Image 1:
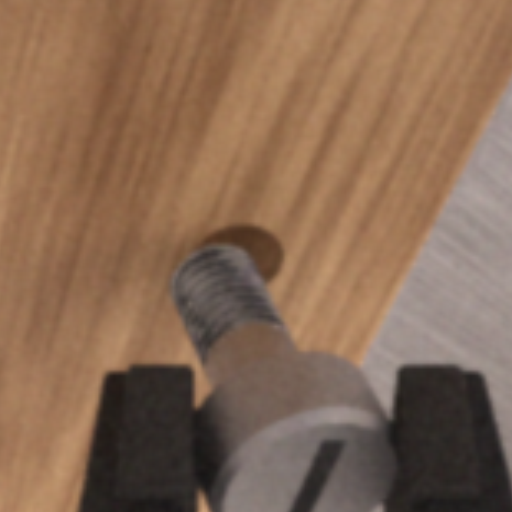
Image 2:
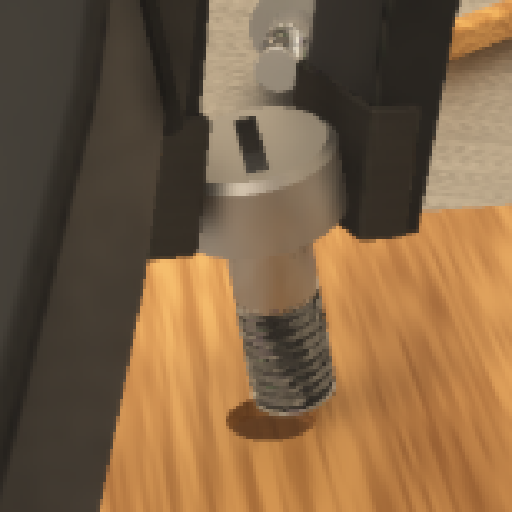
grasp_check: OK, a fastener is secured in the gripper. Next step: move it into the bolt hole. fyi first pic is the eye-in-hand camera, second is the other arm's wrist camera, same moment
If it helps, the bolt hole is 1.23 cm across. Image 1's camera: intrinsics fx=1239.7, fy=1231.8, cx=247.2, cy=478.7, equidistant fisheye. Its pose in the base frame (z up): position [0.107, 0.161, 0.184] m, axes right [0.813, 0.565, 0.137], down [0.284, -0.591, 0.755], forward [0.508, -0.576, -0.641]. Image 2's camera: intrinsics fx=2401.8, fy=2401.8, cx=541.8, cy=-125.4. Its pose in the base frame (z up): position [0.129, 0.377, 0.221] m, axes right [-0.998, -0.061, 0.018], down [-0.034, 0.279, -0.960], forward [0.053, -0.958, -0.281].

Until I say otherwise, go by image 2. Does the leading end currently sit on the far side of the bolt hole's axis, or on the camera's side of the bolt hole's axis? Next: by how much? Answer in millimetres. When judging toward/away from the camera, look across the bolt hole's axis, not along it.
far side, 2.2 mm
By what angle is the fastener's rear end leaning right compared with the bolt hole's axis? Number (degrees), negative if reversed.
-8
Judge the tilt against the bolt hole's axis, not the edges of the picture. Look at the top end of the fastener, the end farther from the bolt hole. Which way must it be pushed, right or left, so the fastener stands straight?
Right
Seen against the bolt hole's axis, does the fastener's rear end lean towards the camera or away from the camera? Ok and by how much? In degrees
towards, 6 degrees
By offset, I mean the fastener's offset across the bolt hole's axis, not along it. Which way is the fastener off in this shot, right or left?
It's off to the right.
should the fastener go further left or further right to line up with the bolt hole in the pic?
further left
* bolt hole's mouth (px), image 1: [238, 260]
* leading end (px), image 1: [211, 278]
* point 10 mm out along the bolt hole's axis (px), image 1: [248, 309]
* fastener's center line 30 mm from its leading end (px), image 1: [283, 431]
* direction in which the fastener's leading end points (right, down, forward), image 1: [-0.30, -0.71, 0.64]
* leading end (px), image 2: [294, 393]
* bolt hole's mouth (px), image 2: [271, 418]
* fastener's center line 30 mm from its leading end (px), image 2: [262, 206]
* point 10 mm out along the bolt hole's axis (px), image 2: [270, 352]
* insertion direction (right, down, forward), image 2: [-0.02, 0.96, 0.28]
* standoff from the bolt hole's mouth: 2.4 mm
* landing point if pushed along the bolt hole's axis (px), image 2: [295, 409]
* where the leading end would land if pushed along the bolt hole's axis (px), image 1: [209, 266]
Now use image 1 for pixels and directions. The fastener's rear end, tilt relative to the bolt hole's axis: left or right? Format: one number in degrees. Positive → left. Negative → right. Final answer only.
-10
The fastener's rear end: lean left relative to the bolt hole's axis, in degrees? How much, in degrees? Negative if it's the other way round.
-10
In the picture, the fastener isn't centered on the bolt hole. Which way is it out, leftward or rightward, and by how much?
Leftward, 3.9 mm
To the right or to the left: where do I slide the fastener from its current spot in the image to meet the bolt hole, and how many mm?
To the right, 3.9 mm
